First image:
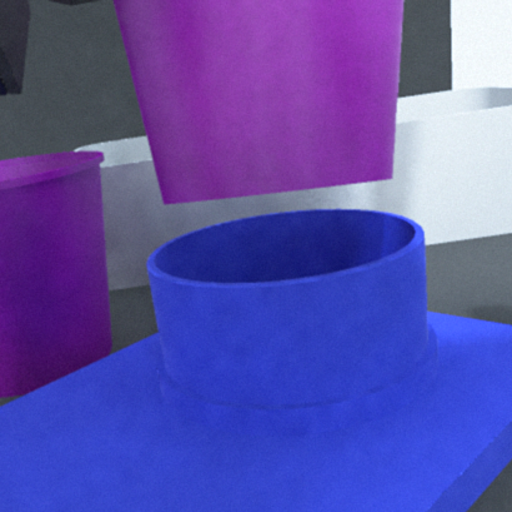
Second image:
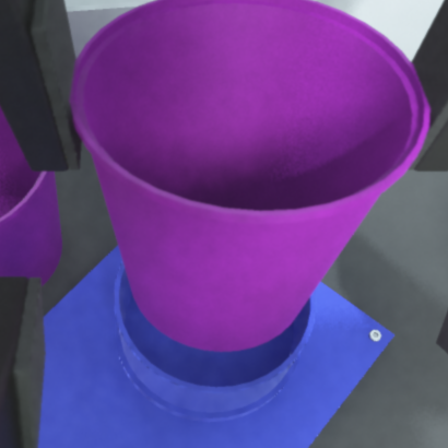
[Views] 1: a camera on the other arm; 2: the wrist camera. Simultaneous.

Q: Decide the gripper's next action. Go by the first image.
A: Swing the held cup's upper end 10 degrees towards the camera, pivoting on its bottom. Then slide it straight in.
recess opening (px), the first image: x=281, y=240
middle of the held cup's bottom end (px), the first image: x=275, y=191
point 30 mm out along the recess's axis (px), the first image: x=266, y=110
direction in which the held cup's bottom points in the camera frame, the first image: [0.11, 0.98, 0.16]
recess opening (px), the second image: x=214, y=294
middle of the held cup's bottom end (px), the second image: x=217, y=274
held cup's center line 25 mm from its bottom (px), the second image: x=227, y=215
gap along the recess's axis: 12 mm
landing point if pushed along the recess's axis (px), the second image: x=214, y=291
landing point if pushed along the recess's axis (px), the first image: x=280, y=239
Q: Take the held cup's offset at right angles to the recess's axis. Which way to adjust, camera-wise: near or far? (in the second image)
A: Near.
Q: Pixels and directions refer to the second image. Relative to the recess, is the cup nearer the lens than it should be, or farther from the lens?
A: Farther
